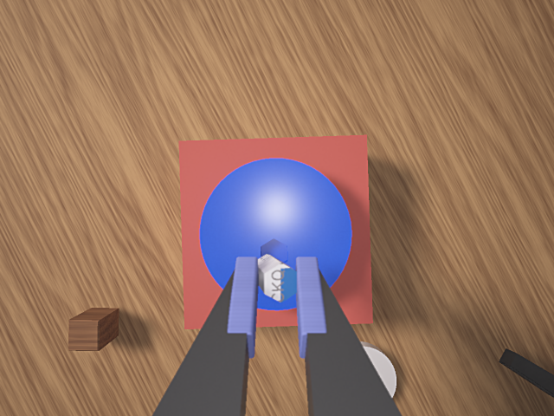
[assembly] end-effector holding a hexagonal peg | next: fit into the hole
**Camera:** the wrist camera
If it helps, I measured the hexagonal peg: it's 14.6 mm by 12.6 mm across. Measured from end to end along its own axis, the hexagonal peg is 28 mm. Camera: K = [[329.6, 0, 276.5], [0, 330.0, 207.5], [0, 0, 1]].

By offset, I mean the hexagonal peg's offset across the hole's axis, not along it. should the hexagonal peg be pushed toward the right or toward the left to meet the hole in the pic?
toward the right

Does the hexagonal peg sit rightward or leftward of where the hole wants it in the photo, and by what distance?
Leftward, 2.6 mm

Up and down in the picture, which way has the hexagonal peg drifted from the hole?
Down

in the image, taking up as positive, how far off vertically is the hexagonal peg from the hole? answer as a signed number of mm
-2.8 mm

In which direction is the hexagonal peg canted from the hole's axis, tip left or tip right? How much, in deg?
left, 12°

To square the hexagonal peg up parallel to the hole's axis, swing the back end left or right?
left
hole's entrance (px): [274, 253]
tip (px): [267, 269]
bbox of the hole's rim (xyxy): [260, 239, 287, 268]
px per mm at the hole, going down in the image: 1.8
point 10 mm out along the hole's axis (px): [274, 256]

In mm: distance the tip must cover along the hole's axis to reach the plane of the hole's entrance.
Can't tell exactly when looking along the axis: about 28 to 47 mm. A side view would help.
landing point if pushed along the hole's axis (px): [269, 259]
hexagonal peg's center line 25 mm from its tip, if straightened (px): [265, 282]
